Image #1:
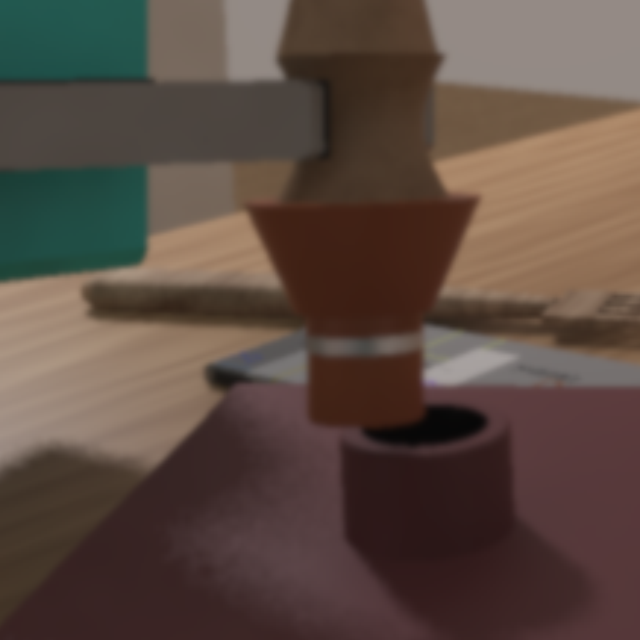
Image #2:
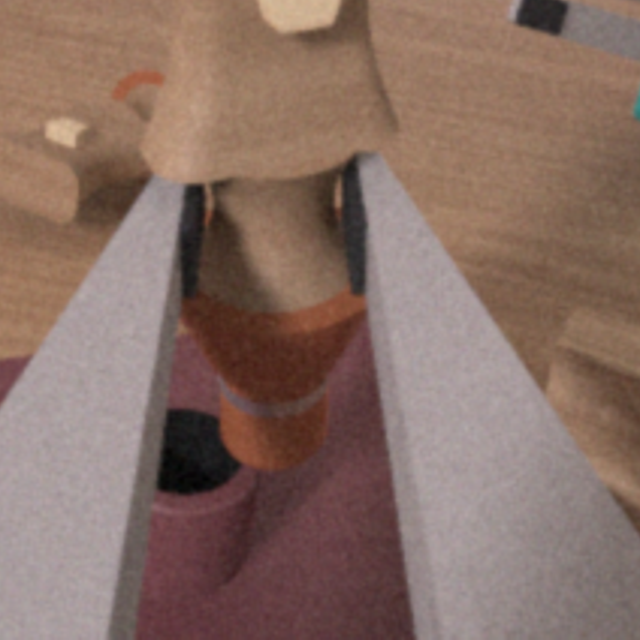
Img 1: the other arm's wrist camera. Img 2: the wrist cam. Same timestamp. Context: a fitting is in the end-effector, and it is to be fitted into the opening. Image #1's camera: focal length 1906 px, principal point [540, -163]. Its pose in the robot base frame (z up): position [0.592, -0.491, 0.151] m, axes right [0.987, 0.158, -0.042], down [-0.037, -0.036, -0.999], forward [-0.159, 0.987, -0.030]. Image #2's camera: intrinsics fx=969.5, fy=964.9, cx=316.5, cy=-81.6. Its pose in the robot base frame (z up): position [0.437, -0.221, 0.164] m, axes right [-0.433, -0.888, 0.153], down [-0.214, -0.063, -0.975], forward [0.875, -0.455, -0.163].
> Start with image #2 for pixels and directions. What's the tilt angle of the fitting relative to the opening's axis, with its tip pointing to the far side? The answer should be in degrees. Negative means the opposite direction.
+5
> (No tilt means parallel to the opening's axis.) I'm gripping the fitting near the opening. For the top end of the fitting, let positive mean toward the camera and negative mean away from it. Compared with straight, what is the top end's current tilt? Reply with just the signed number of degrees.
5
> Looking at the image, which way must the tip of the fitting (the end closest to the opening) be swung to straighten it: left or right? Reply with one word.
left
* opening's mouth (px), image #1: [425, 424]
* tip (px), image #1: [366, 418]
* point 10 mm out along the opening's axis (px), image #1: [421, 343]
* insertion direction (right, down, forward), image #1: [0.04, 1.00, 0.03]
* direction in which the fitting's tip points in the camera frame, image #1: [0.03, 0.99, -0.14]
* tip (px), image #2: [274, 429]
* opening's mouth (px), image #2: [183, 449]
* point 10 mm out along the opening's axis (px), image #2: [193, 379]
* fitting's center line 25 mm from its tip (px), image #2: [273, 259]
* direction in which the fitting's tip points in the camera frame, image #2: [-0.01, 0.97, 0.25]
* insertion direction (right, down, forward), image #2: [-0.15, 0.97, 0.16]
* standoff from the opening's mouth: 4.2 mm
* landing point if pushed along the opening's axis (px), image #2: [269, 458]
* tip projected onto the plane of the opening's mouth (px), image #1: [367, 454]
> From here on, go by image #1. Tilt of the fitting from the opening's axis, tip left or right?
left
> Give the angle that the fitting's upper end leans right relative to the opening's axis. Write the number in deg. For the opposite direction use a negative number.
+2
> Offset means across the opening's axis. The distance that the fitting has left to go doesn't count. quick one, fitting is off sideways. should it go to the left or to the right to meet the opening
to the right
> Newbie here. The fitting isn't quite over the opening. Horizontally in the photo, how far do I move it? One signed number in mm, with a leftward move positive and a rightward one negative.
-7.0 mm
